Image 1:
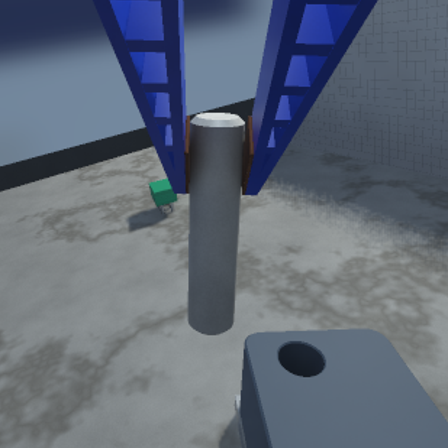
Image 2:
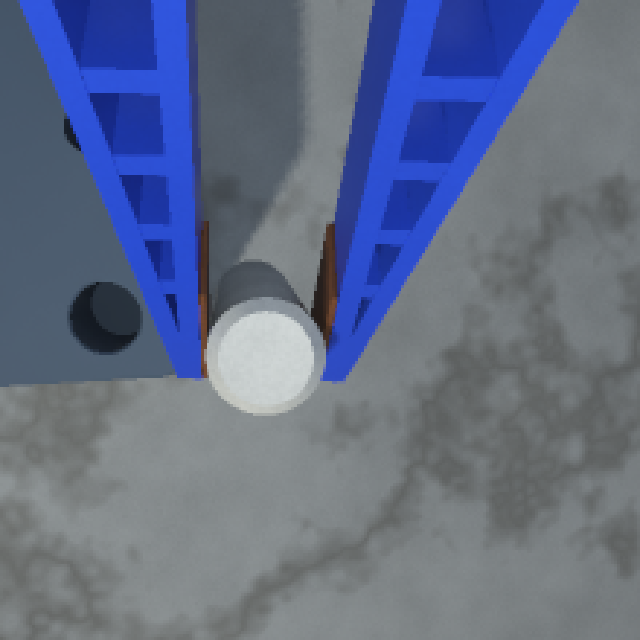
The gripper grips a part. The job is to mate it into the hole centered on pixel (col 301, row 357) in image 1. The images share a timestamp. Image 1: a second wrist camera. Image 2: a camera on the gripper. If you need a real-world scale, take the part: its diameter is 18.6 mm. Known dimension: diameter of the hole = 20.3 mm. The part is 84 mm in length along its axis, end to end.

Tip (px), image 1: (210, 323)
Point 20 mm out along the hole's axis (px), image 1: (305, 321)
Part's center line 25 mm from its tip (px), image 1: (212, 268)
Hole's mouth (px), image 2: (105, 317)
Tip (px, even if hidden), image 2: (252, 296)
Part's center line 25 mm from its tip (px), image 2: (255, 309)
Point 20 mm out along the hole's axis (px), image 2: (93, 326)
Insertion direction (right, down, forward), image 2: [0.00, -0.16, 0.99]
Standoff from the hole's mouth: 26 mm
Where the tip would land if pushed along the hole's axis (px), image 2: (250, 287)
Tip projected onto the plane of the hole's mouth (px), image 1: (209, 372)
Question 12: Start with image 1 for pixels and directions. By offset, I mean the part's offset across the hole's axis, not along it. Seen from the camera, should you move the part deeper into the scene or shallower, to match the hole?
Deeper
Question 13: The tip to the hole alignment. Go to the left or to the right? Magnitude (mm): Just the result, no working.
39 mm right
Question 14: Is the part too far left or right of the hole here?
left
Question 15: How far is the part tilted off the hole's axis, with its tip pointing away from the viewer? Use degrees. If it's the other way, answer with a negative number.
-1
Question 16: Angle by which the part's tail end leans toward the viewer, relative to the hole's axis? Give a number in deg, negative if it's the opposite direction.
-1
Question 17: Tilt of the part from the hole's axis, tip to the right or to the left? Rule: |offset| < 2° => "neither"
neither
